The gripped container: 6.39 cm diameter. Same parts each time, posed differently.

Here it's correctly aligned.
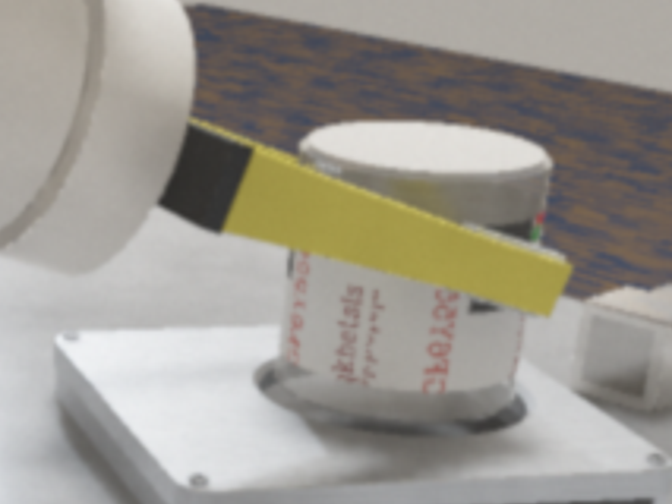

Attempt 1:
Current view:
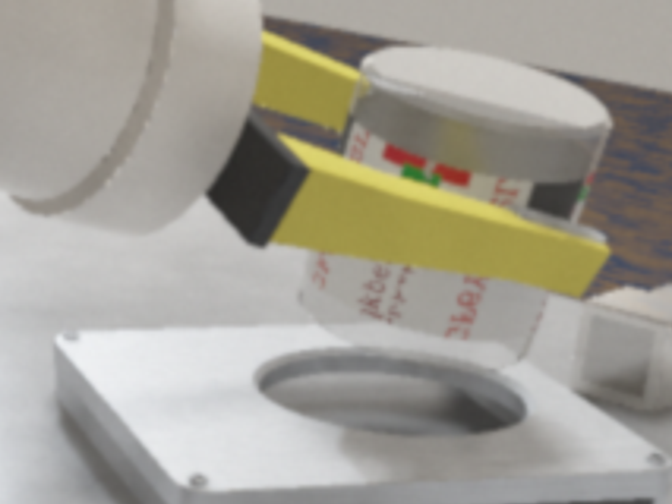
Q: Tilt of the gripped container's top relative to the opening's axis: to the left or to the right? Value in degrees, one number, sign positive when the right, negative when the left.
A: 9.5
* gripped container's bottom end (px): (409, 323)
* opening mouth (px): (392, 388)
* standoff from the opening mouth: 18.6 mm

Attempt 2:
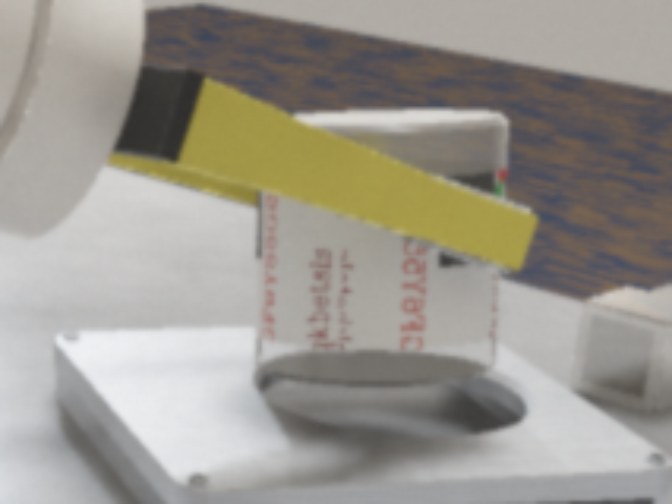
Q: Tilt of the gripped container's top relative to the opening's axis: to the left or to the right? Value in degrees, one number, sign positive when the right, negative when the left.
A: -5.4
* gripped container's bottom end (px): (373, 367)
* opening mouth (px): (392, 388)
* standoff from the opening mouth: 6.7 mm

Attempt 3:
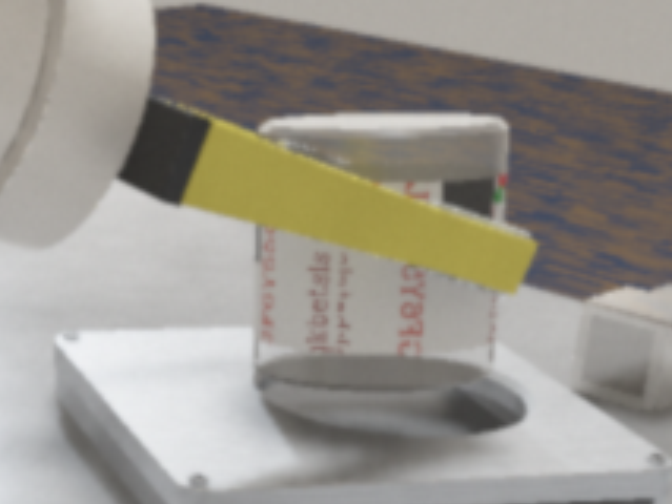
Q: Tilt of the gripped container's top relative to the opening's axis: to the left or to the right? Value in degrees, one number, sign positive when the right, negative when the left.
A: -4.8
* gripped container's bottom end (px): (371, 371)
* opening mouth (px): (392, 388)
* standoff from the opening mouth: 6.0 mm

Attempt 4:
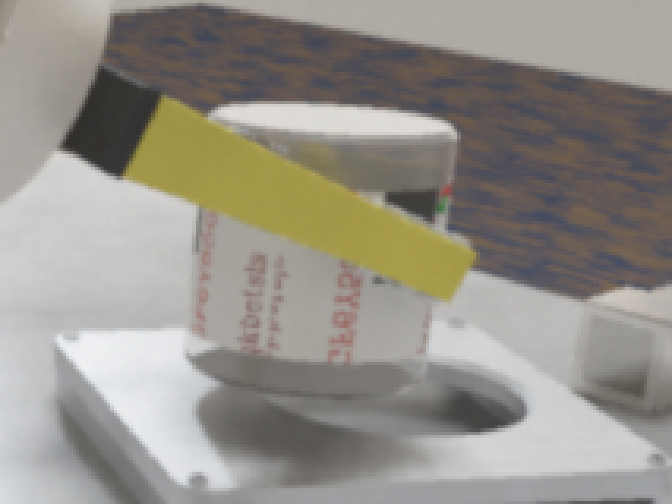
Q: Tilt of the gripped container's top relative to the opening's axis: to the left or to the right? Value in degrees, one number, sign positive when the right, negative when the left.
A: 0.0
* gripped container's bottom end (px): (301, 370)
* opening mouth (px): (392, 388)
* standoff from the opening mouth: 7.6 mm
